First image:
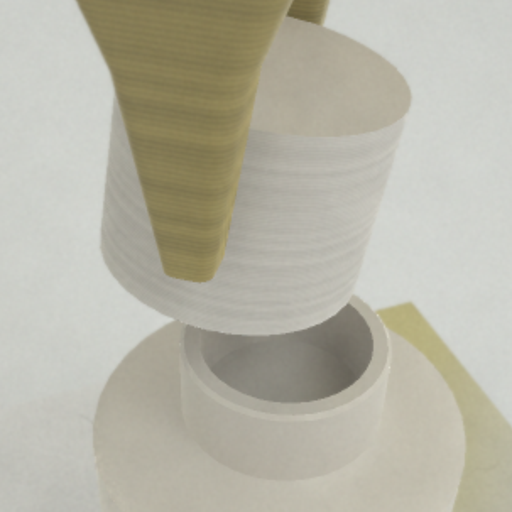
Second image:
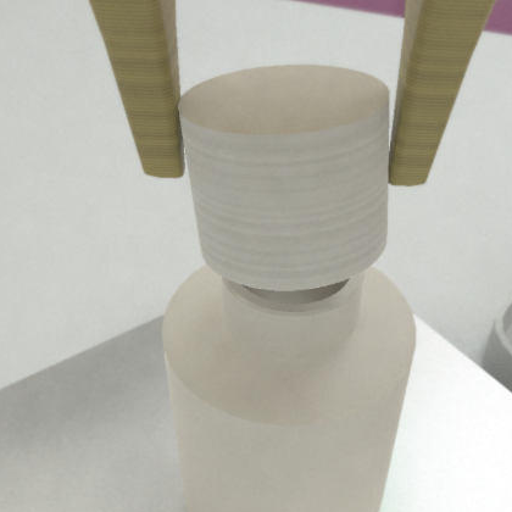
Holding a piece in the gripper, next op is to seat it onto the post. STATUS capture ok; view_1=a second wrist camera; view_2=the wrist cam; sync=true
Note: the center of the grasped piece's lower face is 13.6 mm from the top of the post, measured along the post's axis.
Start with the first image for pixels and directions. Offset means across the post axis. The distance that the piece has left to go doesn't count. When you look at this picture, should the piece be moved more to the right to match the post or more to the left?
right
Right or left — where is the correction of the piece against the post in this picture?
Right
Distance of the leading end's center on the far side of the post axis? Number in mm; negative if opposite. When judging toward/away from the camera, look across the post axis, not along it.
2.1
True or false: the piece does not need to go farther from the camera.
True
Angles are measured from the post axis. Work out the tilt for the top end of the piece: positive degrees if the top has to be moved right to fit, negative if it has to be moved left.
-8°
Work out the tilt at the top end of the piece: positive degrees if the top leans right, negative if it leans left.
+8°
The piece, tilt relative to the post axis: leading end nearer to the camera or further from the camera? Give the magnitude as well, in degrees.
4° nearer
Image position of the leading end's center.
[230, 252]
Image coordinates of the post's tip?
[286, 338]
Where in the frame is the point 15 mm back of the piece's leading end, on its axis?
[249, 157]
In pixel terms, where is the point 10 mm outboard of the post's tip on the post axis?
[290, 285]
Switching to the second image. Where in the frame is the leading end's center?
[294, 237]
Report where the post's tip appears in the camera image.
[293, 263]
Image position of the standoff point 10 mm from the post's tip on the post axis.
[294, 225]
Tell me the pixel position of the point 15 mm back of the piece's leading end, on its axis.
[289, 165]
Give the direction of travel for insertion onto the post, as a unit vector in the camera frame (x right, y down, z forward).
[-0.06, 0.77, 0.63]
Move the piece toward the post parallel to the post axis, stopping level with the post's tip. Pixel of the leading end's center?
[292, 290]
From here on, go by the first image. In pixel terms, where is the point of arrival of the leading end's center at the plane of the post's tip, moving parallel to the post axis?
[229, 326]
